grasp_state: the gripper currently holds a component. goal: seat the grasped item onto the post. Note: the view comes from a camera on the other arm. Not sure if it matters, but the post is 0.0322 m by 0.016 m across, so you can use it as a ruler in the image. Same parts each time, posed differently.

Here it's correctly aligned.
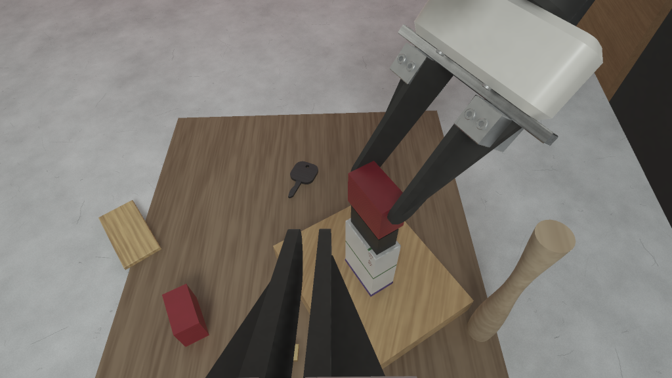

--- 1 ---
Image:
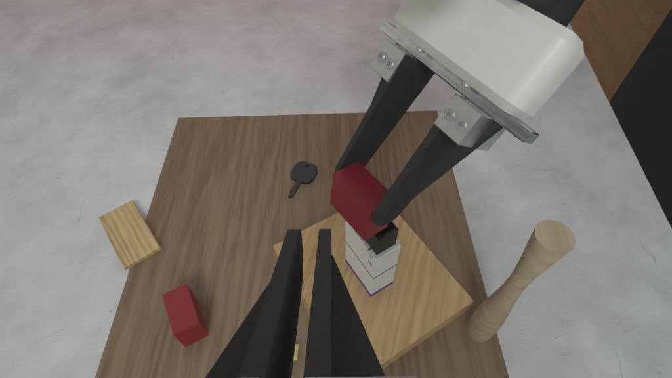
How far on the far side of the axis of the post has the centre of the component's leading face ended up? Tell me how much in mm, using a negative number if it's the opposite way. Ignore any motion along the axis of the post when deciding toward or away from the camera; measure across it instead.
-4.5
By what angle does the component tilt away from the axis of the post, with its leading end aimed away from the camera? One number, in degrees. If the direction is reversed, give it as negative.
-5
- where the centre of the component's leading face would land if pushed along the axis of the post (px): [357, 221]
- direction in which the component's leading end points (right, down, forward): [-0.09, 0.67, 0.74]
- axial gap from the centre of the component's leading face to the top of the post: 7.4 mm
